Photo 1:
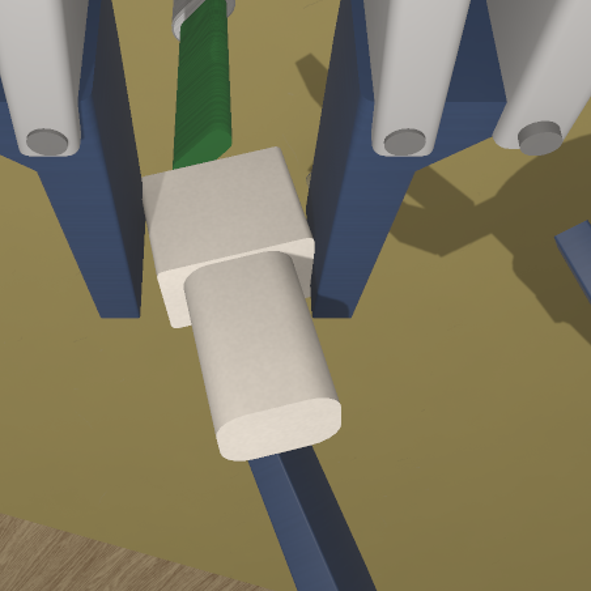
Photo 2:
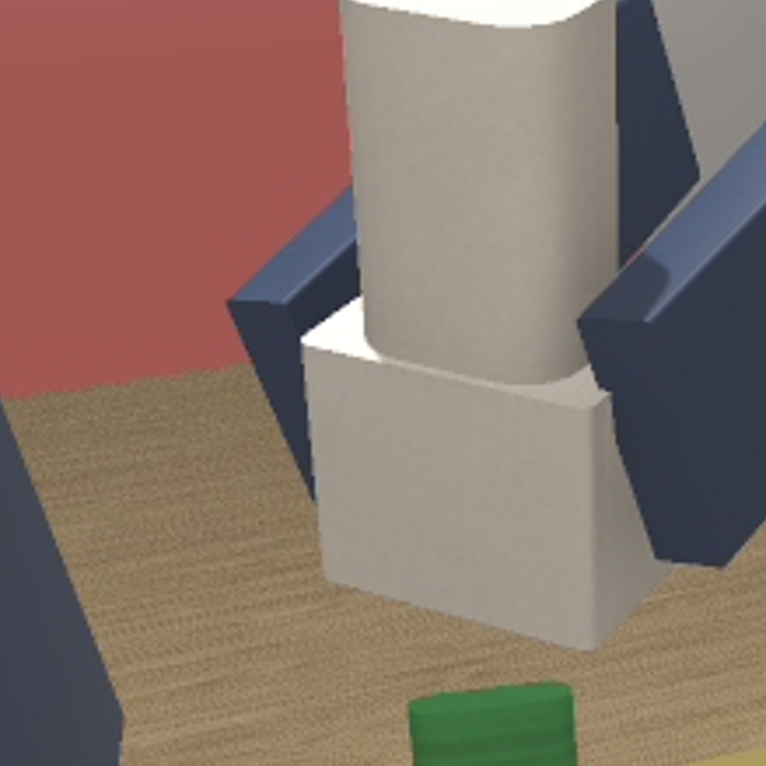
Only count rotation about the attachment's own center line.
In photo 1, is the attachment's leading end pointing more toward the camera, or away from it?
Away

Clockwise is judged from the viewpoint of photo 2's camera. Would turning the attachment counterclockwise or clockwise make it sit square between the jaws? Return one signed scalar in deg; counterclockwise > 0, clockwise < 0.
-6

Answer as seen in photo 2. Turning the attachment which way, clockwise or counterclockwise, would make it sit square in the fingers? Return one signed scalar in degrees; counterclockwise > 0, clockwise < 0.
-6
